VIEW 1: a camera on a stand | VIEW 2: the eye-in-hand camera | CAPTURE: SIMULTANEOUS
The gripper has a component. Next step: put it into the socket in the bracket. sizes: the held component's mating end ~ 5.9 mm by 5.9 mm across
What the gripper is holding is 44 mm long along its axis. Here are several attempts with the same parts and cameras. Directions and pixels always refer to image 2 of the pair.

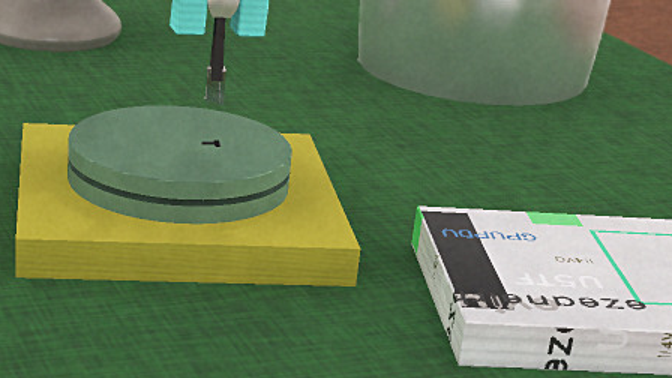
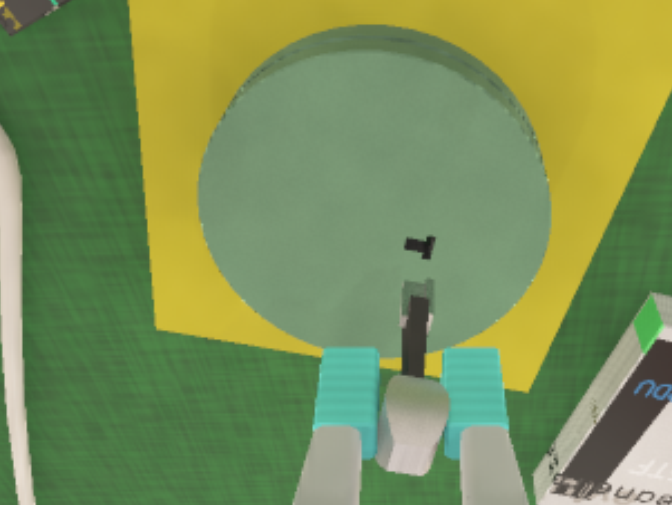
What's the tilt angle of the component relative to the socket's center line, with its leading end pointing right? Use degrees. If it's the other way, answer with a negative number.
0
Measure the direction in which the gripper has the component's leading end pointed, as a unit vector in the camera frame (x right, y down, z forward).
[0.04, -0.68, 0.73]

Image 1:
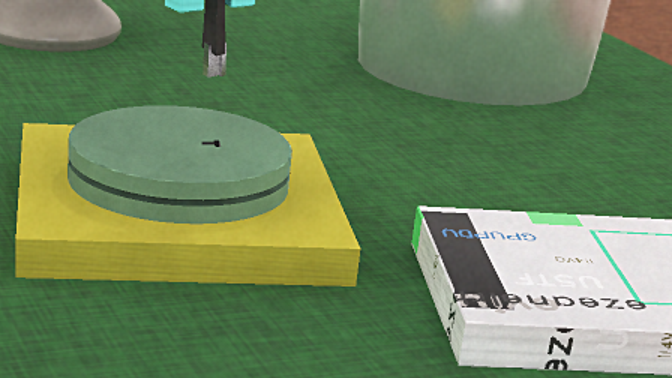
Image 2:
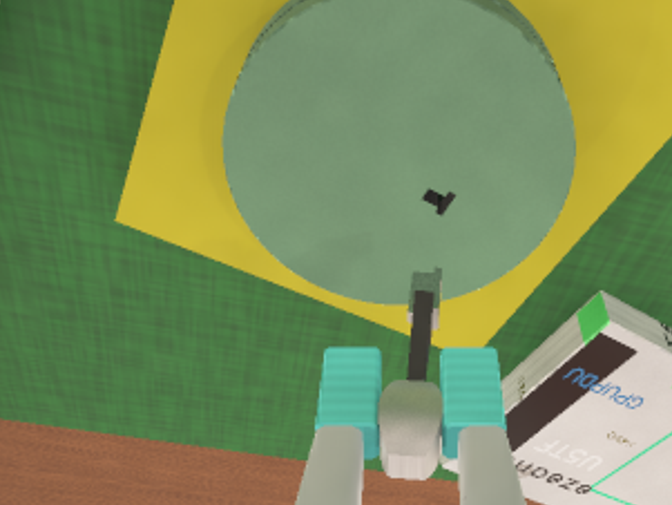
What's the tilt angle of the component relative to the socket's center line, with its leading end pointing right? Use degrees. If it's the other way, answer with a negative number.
+5
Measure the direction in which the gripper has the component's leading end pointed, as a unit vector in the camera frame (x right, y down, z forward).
[0.09, -0.76, 0.64]

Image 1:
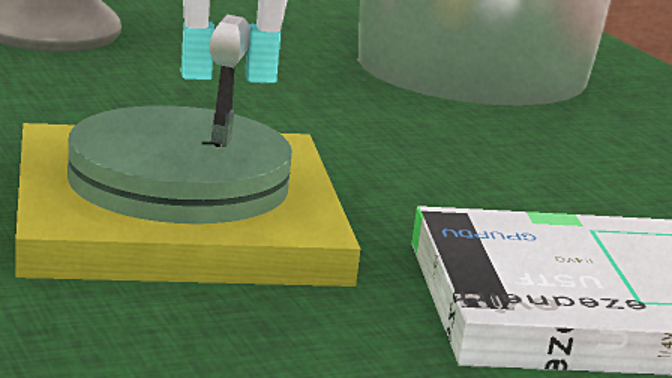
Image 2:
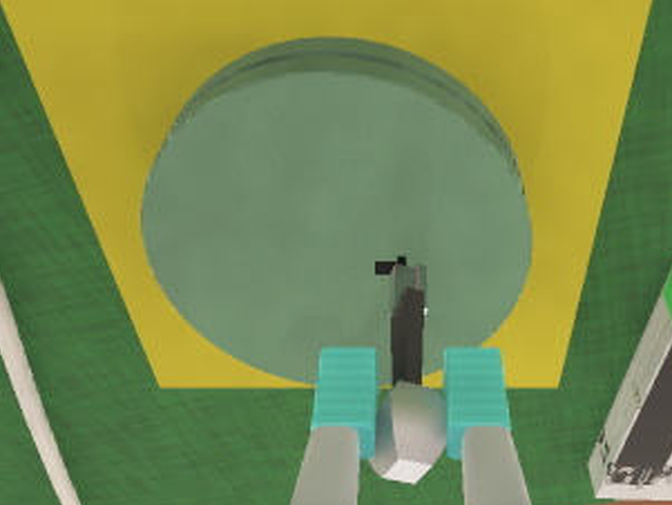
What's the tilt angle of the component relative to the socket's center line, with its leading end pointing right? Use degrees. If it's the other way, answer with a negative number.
0
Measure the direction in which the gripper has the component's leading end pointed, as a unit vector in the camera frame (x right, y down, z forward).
[0.00, -0.80, 0.60]

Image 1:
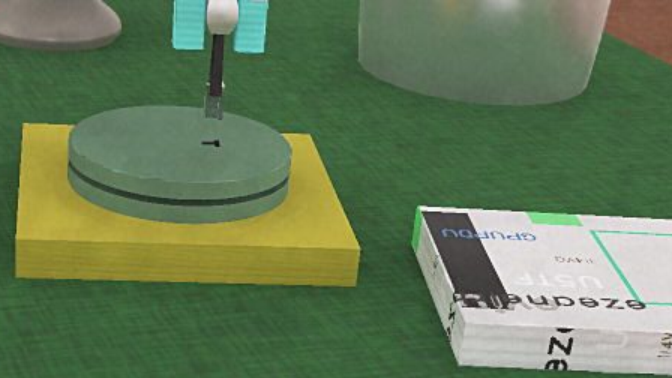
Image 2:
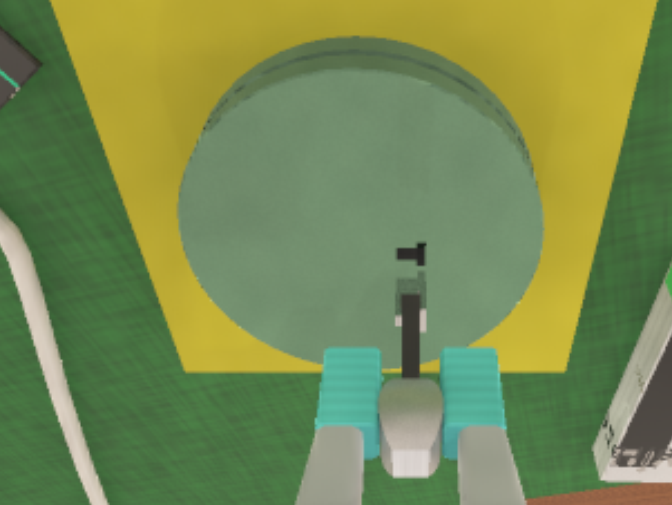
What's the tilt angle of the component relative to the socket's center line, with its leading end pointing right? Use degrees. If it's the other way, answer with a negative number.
0
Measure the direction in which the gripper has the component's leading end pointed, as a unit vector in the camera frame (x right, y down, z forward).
[0.00, -0.72, 0.69]

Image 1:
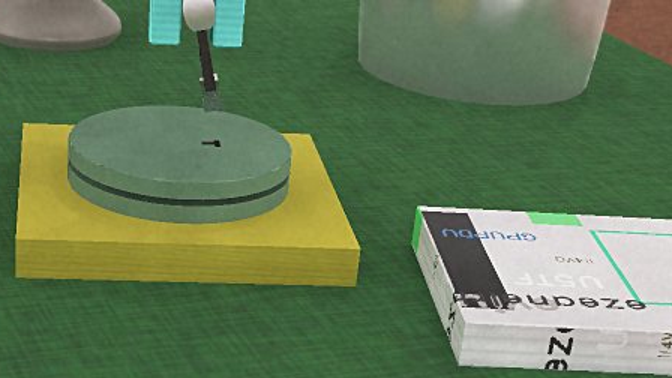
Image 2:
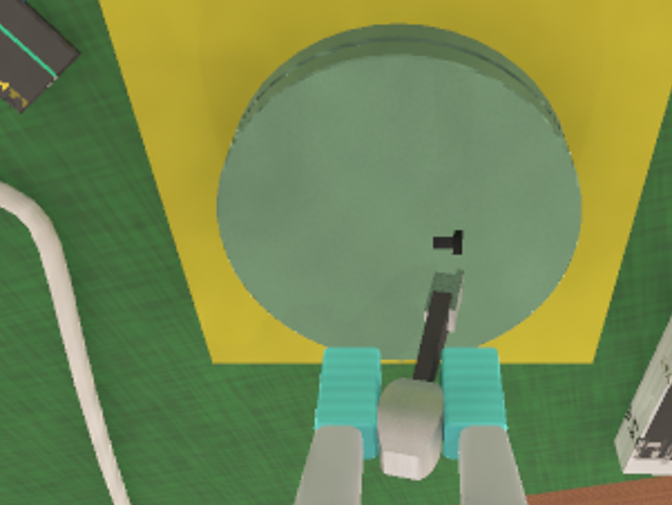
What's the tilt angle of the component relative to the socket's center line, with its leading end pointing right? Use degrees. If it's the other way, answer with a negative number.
+13
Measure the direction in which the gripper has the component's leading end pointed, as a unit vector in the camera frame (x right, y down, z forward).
[0.21, -0.75, 0.63]
